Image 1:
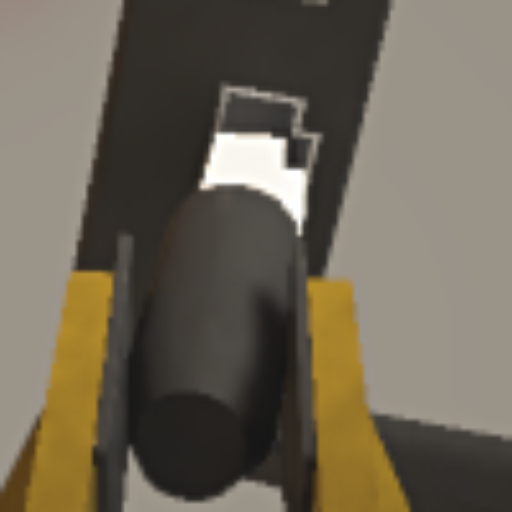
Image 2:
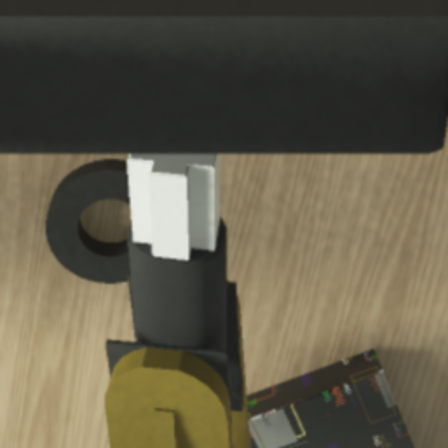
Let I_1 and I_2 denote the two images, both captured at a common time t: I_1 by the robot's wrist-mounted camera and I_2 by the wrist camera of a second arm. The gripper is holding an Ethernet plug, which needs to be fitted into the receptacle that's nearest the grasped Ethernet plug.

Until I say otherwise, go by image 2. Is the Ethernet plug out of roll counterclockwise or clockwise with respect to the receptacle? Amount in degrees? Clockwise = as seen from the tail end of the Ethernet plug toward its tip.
Counterclockwise, 10°
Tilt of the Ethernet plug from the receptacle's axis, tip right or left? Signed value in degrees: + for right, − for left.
-1
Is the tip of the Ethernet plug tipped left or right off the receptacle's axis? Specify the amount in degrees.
Left, 1°
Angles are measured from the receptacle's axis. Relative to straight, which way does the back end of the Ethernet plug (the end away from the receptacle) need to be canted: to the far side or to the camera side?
Camera side
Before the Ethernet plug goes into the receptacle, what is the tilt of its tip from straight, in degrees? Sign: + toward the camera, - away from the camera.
+6°
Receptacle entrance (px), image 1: (251, 153)
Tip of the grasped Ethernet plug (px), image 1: (249, 189)
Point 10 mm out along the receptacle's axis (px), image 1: (253, 192)
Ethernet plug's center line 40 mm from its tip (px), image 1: (203, 390)
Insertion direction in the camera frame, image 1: [0.02, -0.48, 0.88]
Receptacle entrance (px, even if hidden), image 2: (161, 114)
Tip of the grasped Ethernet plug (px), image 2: (174, 147)
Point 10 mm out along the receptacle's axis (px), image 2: (162, 177)
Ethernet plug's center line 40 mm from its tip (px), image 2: (181, 342)
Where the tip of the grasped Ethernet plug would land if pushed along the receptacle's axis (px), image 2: (174, 114)
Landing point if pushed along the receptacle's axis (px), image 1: (248, 168)
